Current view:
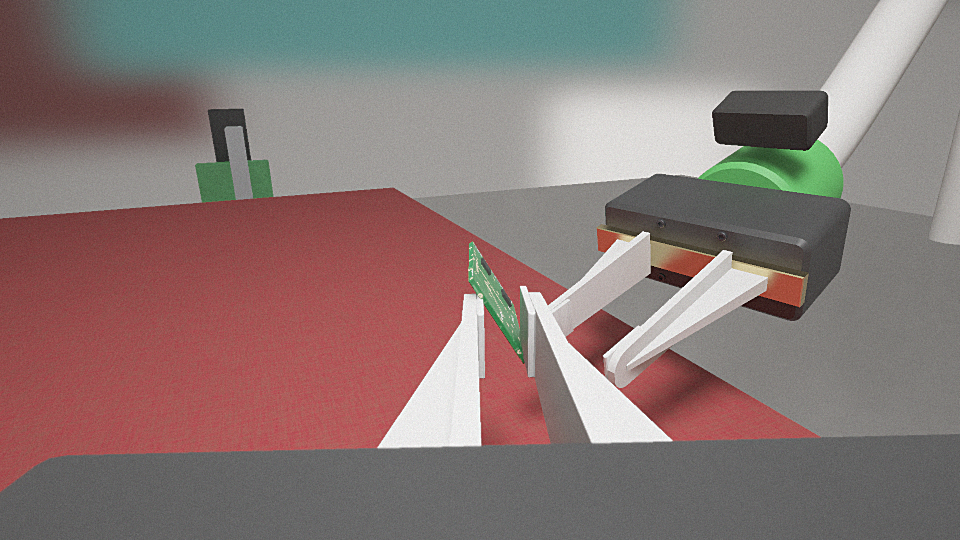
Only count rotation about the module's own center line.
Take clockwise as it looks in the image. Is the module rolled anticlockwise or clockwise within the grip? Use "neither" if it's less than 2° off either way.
Anticlockwise

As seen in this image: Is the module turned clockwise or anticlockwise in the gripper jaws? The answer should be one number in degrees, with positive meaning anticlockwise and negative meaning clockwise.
31

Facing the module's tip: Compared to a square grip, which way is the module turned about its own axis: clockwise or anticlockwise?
Clockwise
